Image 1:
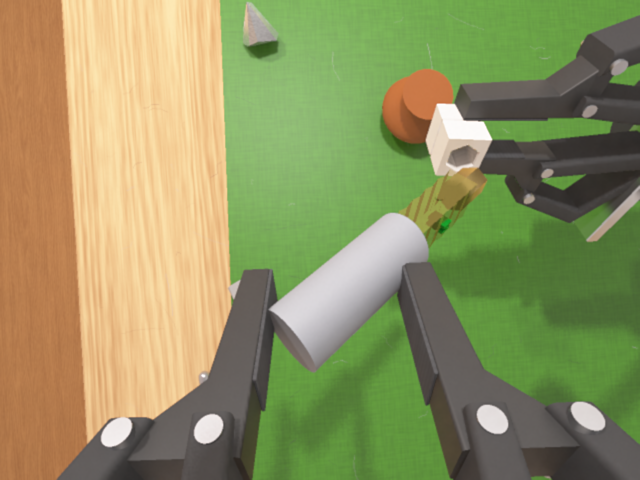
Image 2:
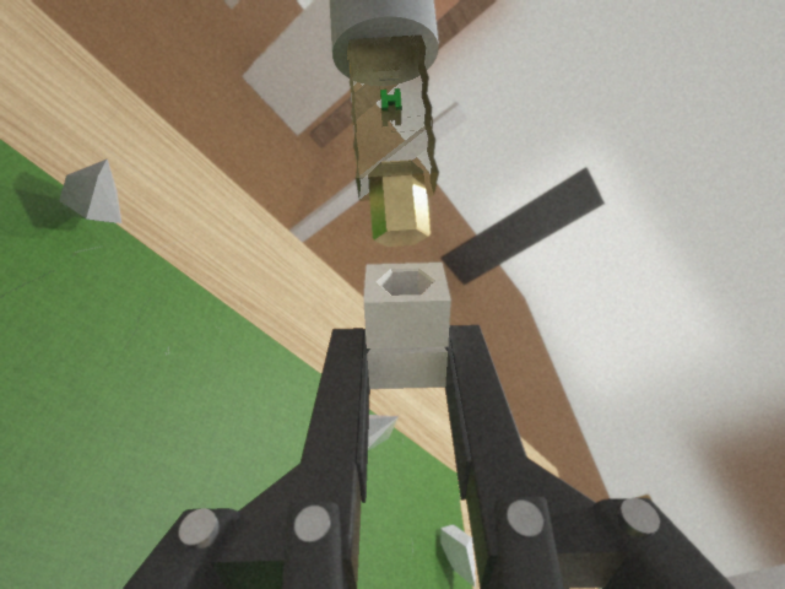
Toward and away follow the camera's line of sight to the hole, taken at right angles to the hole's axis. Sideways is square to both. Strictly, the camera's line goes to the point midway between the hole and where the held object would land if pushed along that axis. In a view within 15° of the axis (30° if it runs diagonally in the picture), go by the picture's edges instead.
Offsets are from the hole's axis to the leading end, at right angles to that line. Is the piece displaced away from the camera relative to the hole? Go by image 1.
Yes

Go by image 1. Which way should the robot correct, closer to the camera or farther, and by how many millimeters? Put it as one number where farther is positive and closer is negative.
-1.5 mm

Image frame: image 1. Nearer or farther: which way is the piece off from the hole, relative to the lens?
Farther

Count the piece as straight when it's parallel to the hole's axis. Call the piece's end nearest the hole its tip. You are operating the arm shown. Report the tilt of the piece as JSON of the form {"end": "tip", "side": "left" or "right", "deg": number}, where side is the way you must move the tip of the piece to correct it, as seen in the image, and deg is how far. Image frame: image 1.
{"end": "tip", "side": "left", "deg": 38}

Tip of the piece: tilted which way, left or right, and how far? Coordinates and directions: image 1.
38° to the right

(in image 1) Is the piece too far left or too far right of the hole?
right

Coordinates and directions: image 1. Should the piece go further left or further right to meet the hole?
left

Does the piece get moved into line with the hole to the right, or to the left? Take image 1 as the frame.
left
